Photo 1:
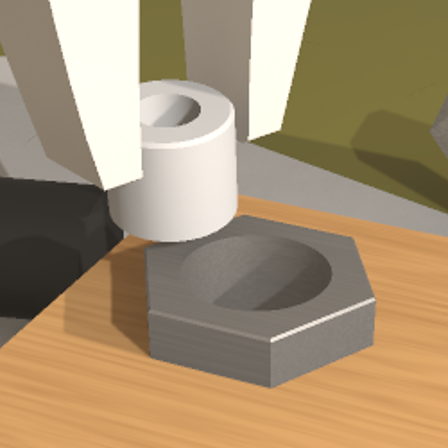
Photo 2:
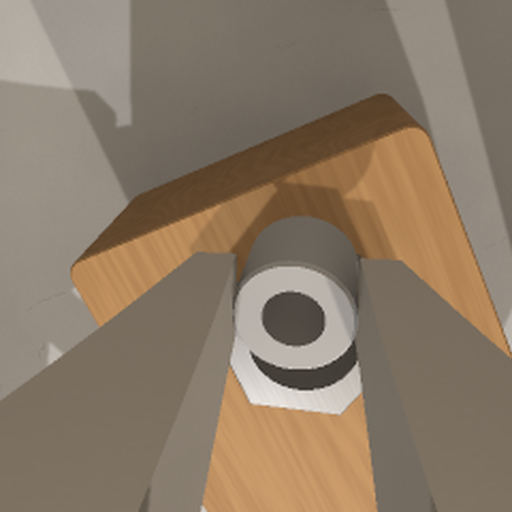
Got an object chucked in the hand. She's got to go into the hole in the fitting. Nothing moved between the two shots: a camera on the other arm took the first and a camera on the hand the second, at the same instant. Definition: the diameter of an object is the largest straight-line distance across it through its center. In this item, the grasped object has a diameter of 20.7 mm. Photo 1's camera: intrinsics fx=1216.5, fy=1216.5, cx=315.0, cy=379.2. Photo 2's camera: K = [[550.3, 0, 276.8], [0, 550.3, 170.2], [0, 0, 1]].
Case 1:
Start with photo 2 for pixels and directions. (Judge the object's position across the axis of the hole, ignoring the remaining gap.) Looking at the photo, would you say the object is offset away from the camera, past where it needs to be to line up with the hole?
No

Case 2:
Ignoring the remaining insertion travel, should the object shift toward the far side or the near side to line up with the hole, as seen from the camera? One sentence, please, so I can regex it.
It should shift toward the far side.

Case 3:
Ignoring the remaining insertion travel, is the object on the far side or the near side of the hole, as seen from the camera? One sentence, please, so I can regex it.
It is on the near side.

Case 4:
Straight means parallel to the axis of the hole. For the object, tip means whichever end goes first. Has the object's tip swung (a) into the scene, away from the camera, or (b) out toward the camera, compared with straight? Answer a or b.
b

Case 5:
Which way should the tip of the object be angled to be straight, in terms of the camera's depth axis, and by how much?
Away from the camera, 4°

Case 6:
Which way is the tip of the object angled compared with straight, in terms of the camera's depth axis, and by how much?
Toward the camera, 4°

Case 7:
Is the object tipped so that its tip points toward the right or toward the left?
Its tip points toward the right.

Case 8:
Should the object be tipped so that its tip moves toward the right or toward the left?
Its tip should move toward the left.

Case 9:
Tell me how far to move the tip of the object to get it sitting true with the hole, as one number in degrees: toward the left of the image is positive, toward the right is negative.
5°
